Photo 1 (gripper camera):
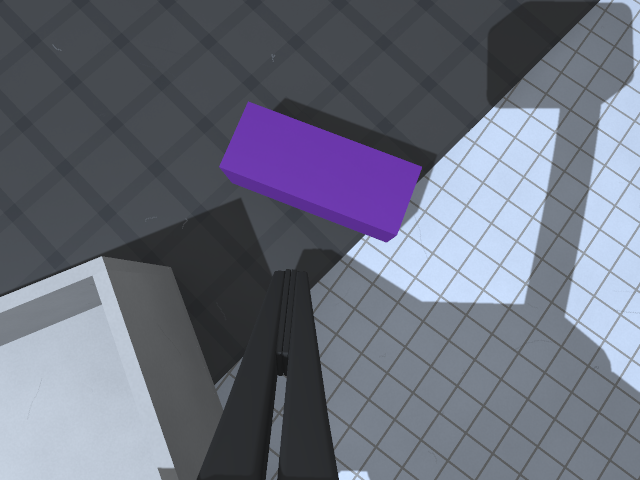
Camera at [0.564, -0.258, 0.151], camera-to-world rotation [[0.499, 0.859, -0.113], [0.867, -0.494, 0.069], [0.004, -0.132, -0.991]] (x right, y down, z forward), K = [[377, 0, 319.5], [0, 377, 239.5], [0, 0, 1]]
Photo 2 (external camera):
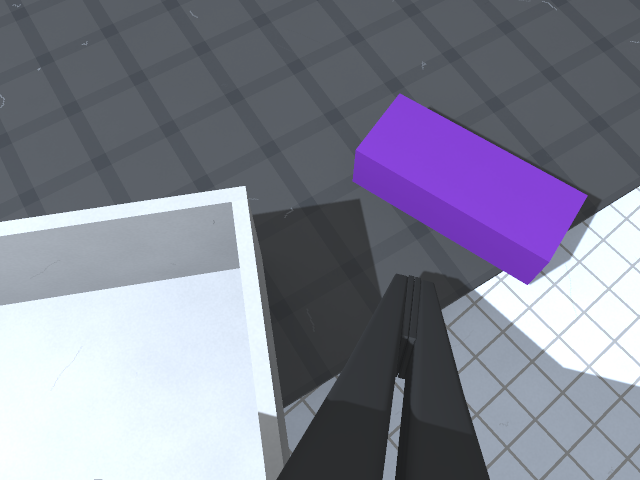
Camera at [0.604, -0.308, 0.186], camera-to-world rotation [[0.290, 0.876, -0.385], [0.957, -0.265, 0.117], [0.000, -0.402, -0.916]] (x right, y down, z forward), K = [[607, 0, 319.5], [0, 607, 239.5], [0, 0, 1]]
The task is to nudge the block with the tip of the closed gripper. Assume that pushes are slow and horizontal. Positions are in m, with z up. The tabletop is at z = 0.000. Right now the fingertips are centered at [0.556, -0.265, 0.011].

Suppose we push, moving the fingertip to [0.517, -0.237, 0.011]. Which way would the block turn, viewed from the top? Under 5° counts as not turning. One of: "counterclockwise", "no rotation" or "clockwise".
clockwise

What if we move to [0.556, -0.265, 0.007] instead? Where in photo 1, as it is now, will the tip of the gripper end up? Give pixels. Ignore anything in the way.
[292, 281]

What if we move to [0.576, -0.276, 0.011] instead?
[292, 345]
